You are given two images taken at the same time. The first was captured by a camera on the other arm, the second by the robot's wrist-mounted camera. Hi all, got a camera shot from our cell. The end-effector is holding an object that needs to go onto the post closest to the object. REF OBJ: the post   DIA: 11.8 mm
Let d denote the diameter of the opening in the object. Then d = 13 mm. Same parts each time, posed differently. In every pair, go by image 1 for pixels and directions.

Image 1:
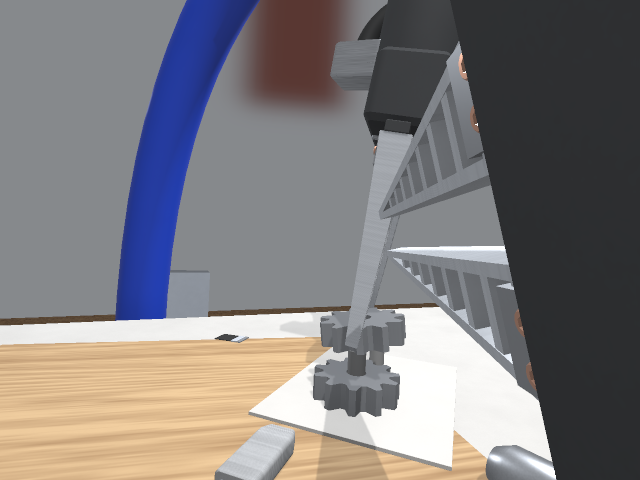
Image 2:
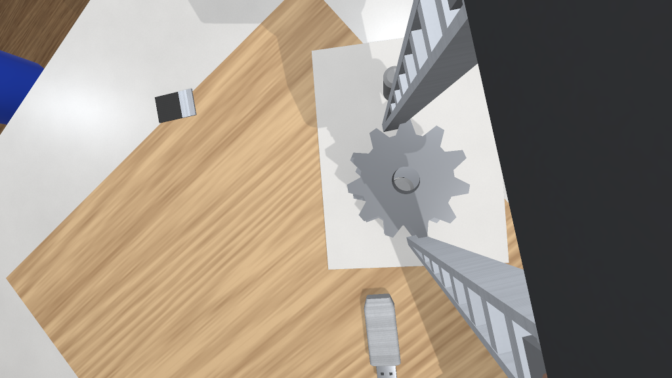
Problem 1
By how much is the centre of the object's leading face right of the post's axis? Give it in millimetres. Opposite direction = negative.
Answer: 3.4
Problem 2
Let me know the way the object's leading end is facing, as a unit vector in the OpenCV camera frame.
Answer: [0.07, 1.00, 0.03]

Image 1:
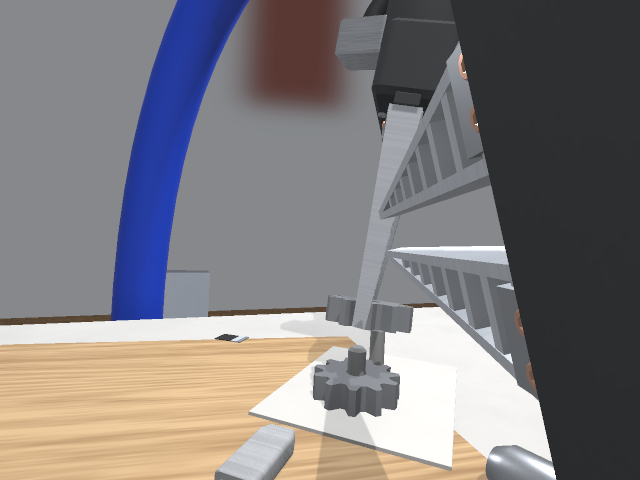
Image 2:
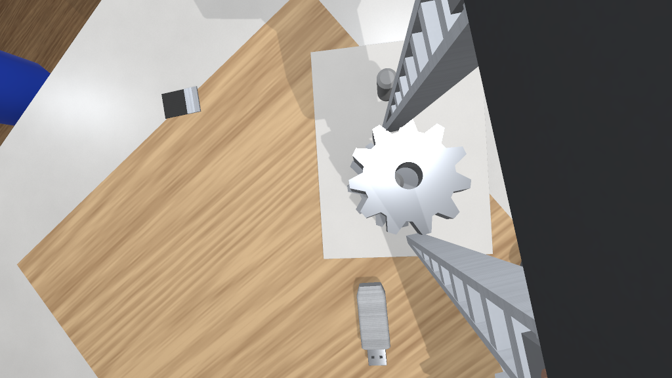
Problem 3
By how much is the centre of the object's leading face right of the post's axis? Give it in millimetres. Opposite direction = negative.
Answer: 5.7
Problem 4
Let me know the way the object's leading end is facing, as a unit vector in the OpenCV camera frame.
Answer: [-0.13, 0.99, -0.10]

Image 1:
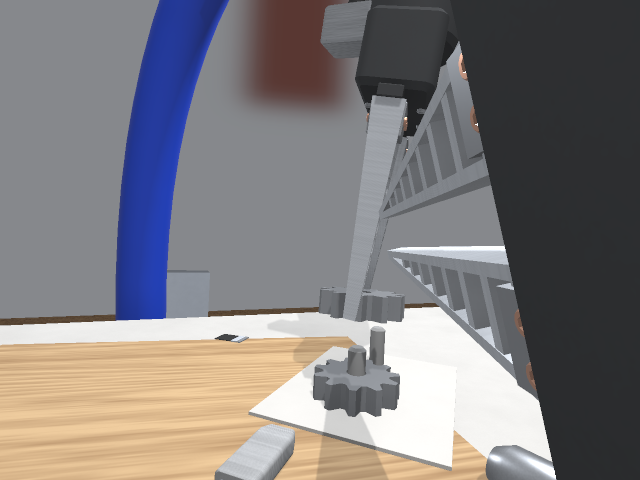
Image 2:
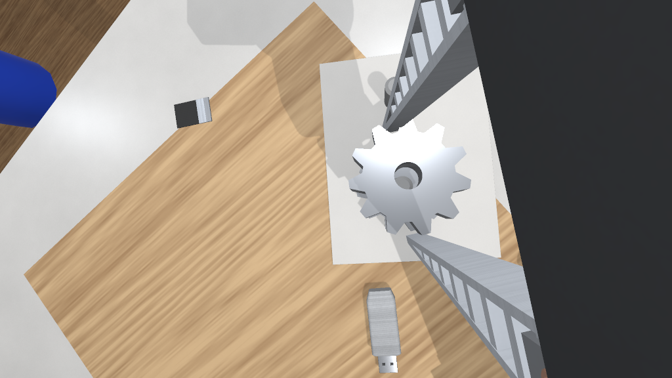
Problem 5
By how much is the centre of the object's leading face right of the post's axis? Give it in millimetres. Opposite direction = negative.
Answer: 0.8
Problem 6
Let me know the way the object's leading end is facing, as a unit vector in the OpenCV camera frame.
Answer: [-0.08, 1.00, -0.05]

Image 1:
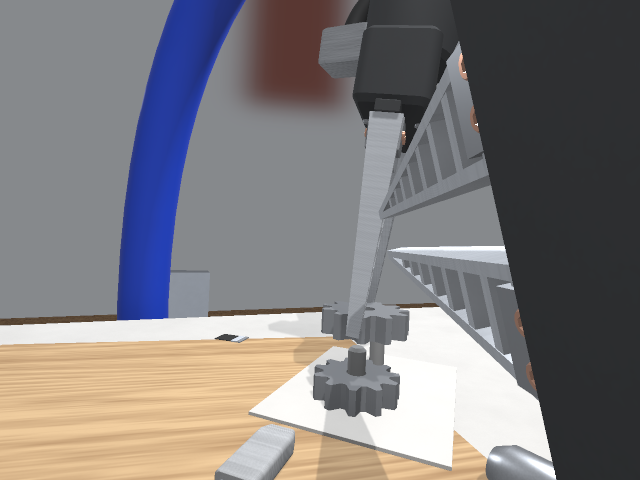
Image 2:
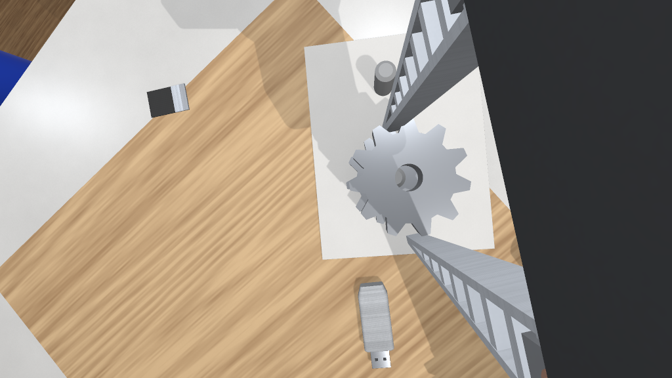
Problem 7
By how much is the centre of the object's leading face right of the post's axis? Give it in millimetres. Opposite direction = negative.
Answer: 3.7
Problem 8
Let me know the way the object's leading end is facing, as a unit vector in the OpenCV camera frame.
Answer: [-0.05, 1.00, 0.00]

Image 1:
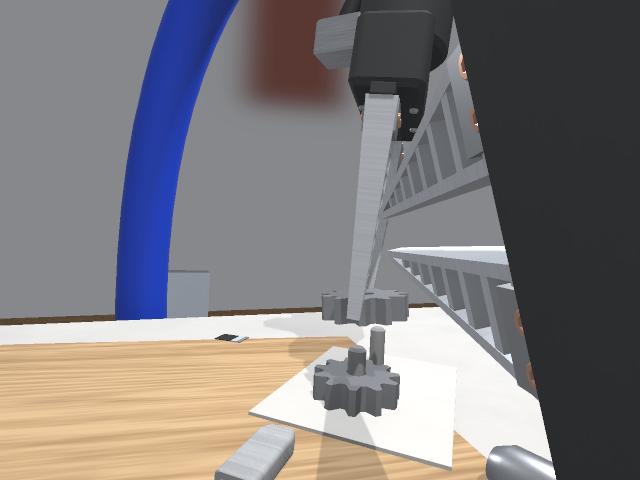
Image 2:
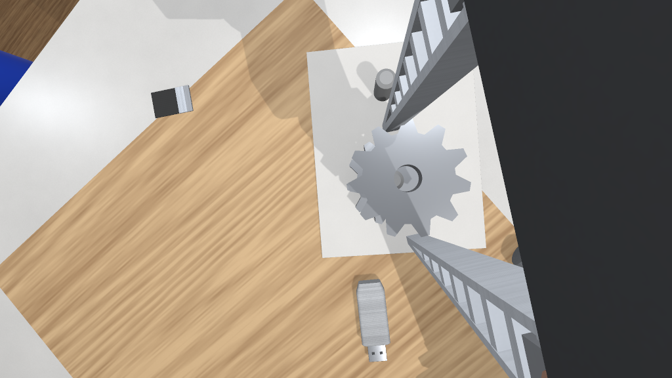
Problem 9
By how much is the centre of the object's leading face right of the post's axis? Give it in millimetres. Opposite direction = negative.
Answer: 3.8
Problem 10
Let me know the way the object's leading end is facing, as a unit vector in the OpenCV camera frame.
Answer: [0.02, 1.00, -0.03]

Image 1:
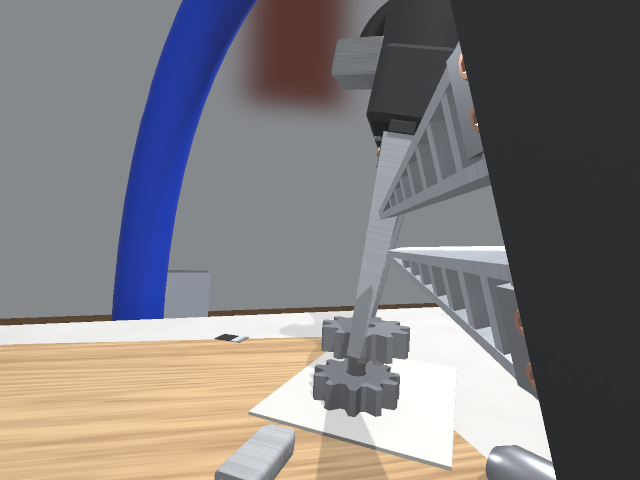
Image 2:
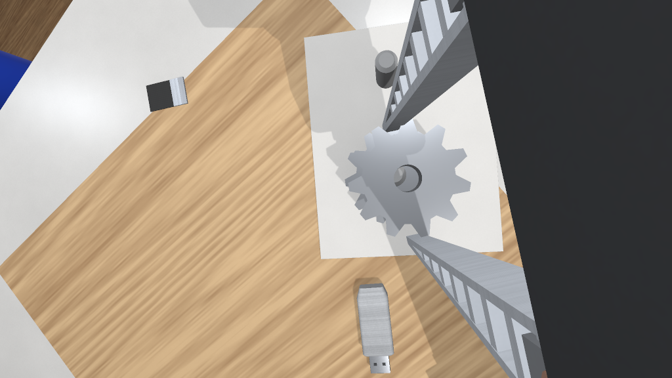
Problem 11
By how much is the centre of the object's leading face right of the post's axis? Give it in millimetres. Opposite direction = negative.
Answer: 4.5
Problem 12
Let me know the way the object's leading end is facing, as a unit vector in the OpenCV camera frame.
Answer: [-0.04, 1.00, 0.00]
